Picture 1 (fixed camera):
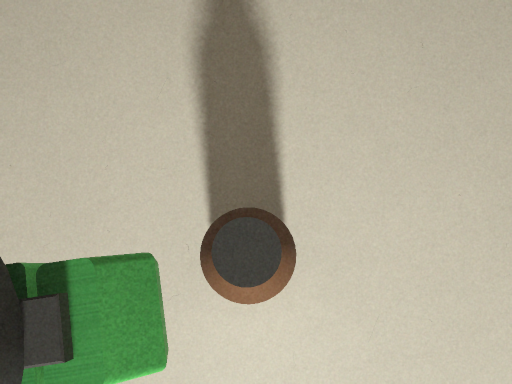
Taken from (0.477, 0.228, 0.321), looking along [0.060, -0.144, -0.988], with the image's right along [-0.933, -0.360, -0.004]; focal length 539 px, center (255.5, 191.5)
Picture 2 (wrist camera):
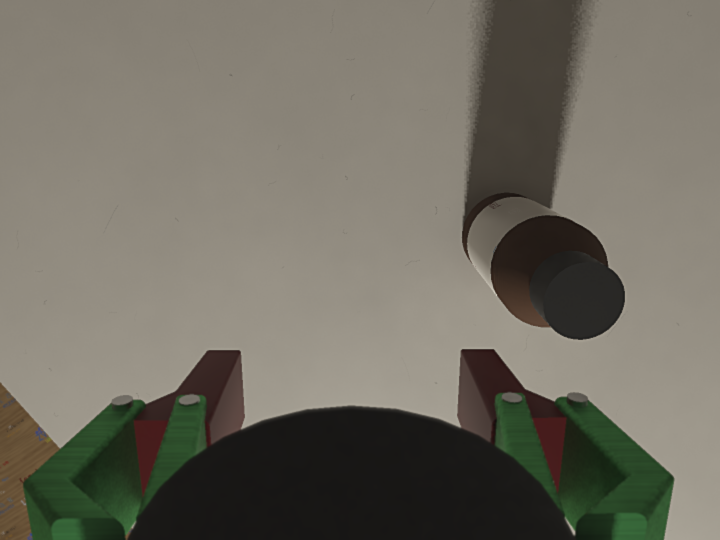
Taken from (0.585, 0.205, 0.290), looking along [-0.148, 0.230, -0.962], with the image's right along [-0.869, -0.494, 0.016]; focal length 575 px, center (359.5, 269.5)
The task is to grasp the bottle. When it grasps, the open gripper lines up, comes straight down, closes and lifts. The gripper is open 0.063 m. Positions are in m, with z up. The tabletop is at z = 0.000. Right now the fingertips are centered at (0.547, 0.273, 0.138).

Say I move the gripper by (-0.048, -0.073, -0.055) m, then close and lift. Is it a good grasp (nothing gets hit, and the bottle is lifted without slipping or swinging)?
No

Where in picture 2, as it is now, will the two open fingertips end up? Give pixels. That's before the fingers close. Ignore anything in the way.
(477, 216) and (648, 215)

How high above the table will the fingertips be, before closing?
0.083 m

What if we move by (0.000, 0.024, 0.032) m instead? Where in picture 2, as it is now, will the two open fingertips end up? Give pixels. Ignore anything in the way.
(177, 521) and (430, 518)

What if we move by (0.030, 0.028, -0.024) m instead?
(139, 378) and (327, 376)

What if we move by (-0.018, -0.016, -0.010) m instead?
(324, 354) and (530, 353)

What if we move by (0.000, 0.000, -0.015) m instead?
(251, 362) and (450, 361)

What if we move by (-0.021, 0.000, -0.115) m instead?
(324, 295) and (452, 294)

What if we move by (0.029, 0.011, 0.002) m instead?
(134, 374) and (355, 372)

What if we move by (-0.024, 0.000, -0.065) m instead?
(325, 337) and (480, 336)

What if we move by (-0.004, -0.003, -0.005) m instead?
(261, 374) and (471, 373)
